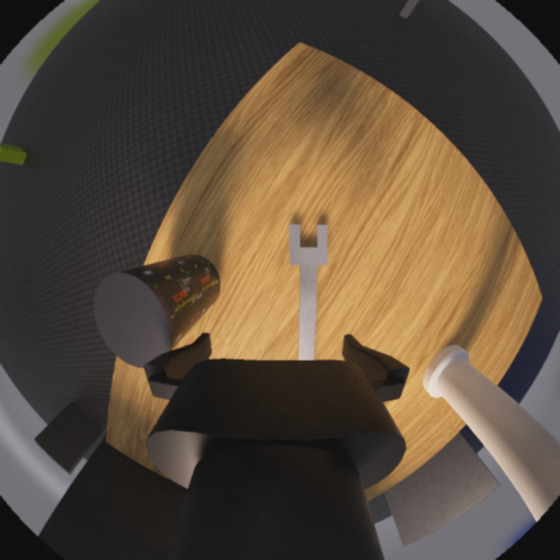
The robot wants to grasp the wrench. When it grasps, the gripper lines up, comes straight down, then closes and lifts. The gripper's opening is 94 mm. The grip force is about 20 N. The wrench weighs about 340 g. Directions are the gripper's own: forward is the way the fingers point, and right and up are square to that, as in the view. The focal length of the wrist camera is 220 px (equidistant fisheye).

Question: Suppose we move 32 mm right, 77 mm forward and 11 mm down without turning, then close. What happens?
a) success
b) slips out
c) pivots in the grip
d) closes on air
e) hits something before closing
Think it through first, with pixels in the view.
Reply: Open fingertips: [262, 320] and [350, 319]
Their height above the table: 17 mm
Way in: clear.
Between the pads: nothing. They close 6 mm short of it.
Answer: d

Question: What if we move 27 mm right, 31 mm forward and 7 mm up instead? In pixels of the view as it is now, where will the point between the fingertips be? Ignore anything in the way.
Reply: [310, 320]

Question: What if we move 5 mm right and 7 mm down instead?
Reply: [283, 355]

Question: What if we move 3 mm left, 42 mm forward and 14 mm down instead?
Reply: [274, 337]

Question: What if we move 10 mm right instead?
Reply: [291, 346]
